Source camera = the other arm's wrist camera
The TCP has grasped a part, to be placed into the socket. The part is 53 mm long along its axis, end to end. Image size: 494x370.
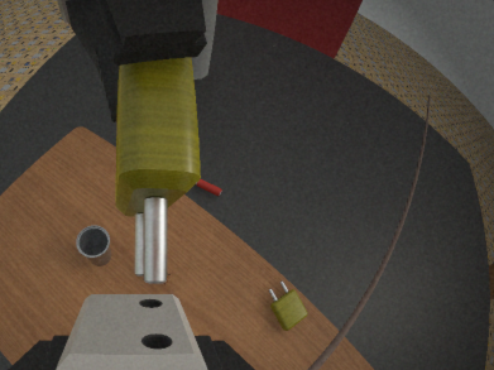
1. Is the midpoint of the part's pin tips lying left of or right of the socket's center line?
Left

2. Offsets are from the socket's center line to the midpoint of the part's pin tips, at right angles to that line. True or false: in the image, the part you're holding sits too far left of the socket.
True

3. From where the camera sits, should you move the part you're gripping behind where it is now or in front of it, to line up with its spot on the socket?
In front

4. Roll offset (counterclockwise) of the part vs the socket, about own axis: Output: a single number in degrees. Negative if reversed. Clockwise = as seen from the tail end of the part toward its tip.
4.3

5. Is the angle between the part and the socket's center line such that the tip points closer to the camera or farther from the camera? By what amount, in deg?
12.7° closer

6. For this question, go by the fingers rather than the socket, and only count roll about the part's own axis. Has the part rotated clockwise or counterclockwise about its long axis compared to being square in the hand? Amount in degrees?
0.3° clockwise

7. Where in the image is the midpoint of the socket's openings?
(153, 319)

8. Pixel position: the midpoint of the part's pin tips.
(148, 278)

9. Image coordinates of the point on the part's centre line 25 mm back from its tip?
(148, 165)

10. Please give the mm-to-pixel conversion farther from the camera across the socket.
2.0

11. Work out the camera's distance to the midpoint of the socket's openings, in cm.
6.3 cm

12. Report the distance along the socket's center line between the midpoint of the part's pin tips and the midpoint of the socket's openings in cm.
0.87 cm

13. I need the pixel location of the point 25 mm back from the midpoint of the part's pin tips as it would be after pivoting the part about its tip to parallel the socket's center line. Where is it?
(148, 159)

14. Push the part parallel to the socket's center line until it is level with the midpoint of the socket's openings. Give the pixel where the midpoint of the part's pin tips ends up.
(147, 315)

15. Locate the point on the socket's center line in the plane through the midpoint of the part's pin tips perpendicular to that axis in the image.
(154, 281)
